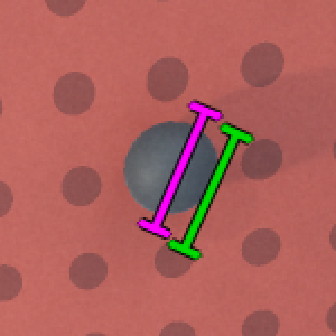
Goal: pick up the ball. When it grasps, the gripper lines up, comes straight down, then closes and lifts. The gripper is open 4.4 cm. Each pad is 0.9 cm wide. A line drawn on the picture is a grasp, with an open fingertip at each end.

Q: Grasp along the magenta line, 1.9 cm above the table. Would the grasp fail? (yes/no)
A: no
